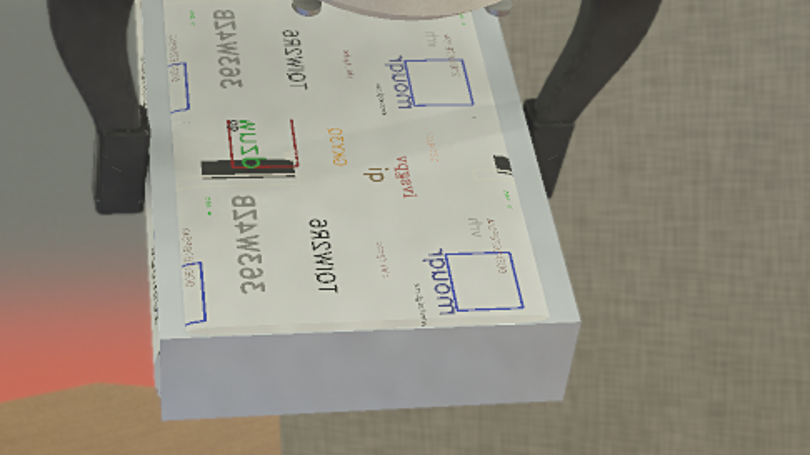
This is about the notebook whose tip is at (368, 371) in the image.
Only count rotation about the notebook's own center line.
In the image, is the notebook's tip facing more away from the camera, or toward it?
Toward
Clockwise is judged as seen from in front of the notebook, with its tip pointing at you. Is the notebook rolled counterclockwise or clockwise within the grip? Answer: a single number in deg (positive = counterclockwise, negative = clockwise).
5
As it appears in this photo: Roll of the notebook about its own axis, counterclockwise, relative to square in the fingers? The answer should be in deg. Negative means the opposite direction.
5
